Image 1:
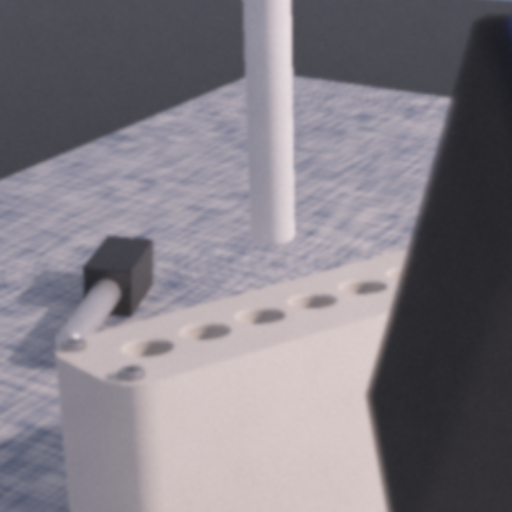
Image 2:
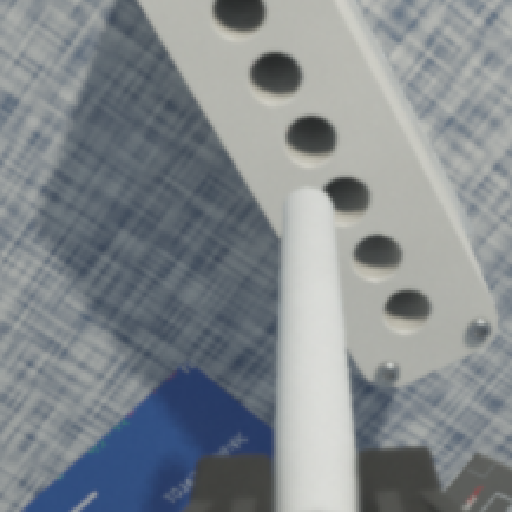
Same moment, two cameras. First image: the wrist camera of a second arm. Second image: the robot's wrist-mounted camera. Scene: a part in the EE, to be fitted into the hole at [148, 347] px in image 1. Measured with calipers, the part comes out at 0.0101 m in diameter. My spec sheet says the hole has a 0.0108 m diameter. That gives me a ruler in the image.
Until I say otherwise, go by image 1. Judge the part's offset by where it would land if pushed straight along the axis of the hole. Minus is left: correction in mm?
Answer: -29 mm
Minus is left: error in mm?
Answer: 29 mm
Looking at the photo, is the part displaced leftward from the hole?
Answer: No
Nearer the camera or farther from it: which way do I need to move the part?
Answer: Nearer the camera.
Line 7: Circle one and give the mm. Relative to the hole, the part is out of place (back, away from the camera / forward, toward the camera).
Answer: Back, away from the camera, 27 mm
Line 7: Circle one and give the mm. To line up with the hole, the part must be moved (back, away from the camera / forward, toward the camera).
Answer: Forward, toward the camera, 27 mm
